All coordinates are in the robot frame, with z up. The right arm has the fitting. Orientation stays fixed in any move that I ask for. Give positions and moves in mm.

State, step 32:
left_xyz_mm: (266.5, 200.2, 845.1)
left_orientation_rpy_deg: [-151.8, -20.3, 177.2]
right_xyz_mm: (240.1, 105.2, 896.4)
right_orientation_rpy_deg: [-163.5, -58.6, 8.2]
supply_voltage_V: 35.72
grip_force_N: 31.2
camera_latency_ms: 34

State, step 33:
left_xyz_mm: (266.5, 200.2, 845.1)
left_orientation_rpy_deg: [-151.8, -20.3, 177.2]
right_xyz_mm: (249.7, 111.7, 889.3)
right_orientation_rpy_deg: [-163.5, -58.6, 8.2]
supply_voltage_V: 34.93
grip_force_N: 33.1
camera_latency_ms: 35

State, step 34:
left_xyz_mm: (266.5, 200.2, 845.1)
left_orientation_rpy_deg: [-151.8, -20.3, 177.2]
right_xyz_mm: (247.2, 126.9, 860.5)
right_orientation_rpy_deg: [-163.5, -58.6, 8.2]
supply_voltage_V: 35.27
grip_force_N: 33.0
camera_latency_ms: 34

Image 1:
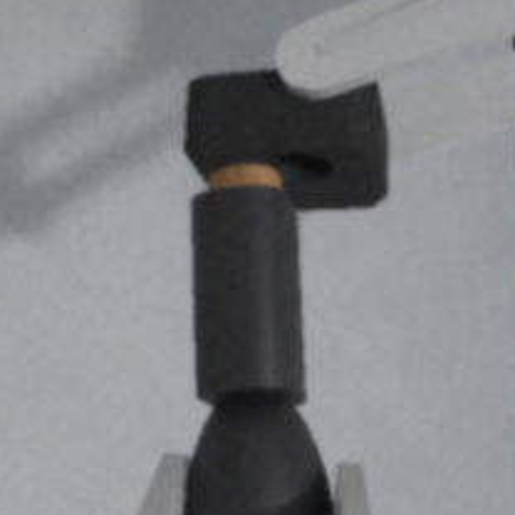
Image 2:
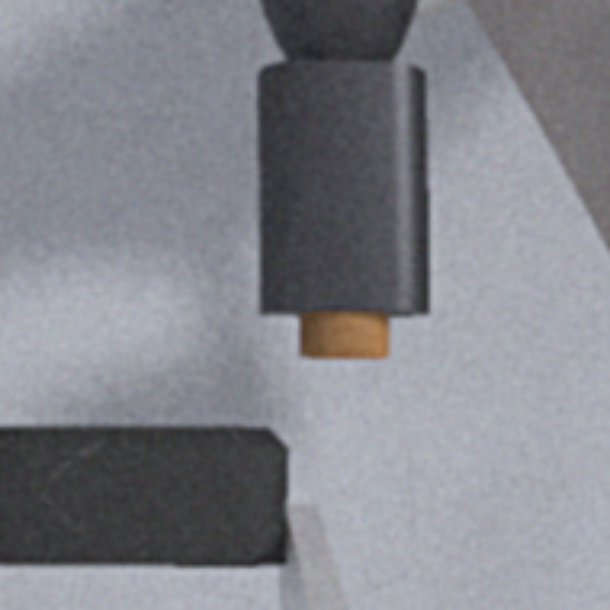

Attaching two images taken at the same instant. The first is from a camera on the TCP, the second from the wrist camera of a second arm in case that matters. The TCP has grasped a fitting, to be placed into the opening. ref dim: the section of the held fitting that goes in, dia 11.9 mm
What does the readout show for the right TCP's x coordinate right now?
247.2

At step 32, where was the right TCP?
(240.1, 105.2, 896.4)
